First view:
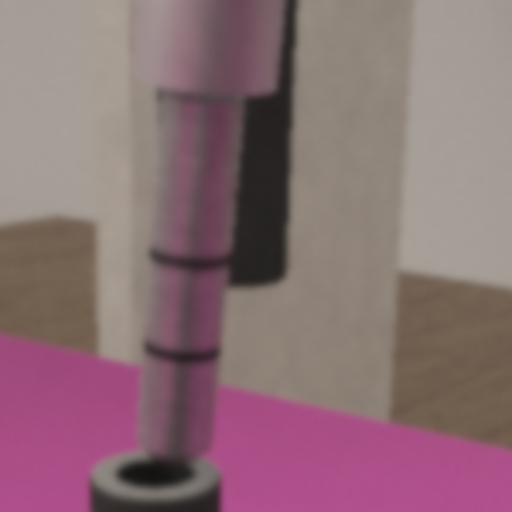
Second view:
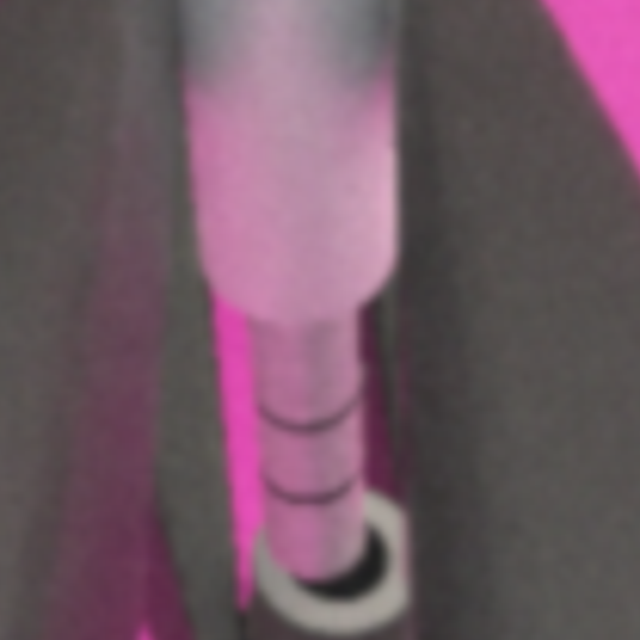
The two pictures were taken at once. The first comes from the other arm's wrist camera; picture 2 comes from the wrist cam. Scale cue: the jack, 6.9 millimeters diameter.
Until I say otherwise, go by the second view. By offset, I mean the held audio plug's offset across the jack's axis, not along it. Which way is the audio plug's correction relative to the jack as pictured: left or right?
Right

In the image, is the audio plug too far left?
Yes

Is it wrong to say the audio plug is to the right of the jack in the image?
Yes

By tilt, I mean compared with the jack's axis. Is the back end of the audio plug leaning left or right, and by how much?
Left, 5°
